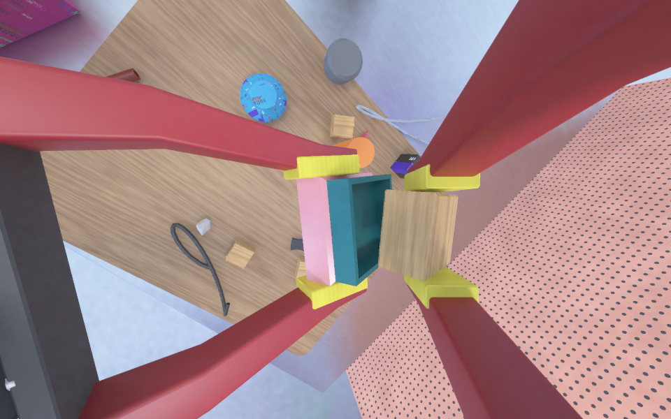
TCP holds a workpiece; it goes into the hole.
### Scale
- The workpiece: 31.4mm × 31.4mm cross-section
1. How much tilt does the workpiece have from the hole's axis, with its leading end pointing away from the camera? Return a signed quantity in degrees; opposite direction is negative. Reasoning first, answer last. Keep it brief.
Leading end at (397, 225)
20 mm back along its center line: (443, 233)
If it were straight, that would be at (445, 228)
The difference has a component of 0.6 px towards the camera
At about 0.48 px/mm, that's 0.6 / 0.48 = 1.2 mm
Its rear end leans asin(1.2 / 20) = 3° that way, so its leading end points away from the camera
Answer: 3

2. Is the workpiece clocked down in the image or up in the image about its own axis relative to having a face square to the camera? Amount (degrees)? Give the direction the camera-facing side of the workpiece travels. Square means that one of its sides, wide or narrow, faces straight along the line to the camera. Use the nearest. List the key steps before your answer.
Across its leading end, its midline runs from (393, 257) to (400, 192)
Square to the camera, that would run from (391, 257) to (402, 193)
So it's rolled about 8° down in the image
Answer: down, 8 degrees

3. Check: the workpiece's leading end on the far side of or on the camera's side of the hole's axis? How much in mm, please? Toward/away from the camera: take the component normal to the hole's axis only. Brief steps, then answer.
Leading end at (397, 225), hole at (376, 222)
Gap along the axis ≈ 7.4 mm
Pushed straight in, it lands at (381, 224)
Its miss has a component of 5.7 px away from the camera
Scale that way ≈ 0.92 px/mm
Offset = 5.7 / 0.92 = 6.2 mm
Answer: far side, 6.2 mm

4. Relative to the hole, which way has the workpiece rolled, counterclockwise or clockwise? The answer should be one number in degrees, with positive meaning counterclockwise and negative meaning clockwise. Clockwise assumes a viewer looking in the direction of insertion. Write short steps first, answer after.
Across its leading end, its midline runs from (393, 257) to (400, 192)
Matched to the hole, that would run from (395, 256) to (398, 193)
So it's rolled about 8° clockwise
Answer: -8

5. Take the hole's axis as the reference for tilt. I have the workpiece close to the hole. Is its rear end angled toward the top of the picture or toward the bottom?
Bottom

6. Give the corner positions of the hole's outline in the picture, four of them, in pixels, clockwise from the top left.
(351, 184), (389, 178), (393, 250), (358, 278)
